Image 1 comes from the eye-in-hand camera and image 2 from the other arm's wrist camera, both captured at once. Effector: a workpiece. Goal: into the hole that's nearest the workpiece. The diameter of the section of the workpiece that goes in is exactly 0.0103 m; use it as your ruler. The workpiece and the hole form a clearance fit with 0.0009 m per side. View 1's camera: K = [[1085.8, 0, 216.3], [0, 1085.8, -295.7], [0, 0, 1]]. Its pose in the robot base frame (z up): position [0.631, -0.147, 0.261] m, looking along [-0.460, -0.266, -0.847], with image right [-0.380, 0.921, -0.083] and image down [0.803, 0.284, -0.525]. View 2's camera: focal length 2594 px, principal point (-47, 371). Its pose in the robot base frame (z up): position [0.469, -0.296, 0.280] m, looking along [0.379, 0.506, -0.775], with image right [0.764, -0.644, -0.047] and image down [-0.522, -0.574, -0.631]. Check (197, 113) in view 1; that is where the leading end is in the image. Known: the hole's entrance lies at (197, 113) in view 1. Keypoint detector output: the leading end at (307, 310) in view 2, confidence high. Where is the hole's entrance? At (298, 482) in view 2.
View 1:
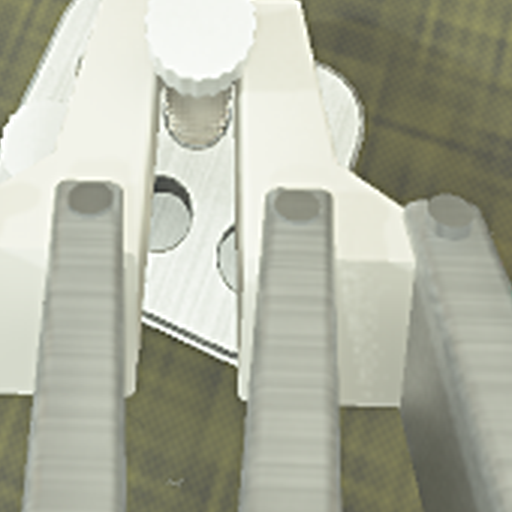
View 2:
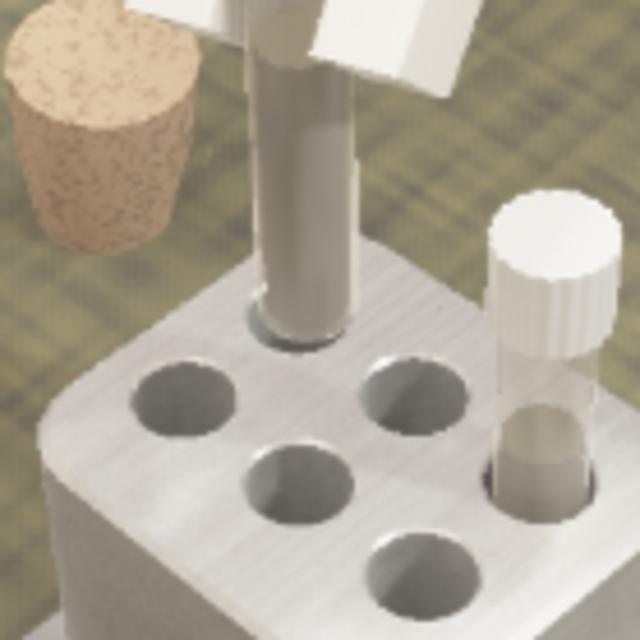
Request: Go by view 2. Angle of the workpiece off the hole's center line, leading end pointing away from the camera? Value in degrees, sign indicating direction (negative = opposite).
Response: 0
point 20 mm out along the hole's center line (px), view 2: (294, 354)
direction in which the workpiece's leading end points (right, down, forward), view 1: [-0.02, 0.49, 0.87]
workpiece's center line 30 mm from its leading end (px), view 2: (301, 88)

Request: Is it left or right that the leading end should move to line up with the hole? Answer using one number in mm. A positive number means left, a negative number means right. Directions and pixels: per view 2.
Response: 1.6

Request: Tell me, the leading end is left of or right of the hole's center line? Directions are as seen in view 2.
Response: right

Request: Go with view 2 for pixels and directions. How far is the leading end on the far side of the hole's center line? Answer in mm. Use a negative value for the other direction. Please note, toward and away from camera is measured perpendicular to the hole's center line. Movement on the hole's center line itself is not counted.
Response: 3.2
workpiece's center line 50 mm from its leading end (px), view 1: (199, 50)
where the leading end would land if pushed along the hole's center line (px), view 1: (196, 133)
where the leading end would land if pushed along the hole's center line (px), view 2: (312, 460)
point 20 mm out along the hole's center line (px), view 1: (198, 94)
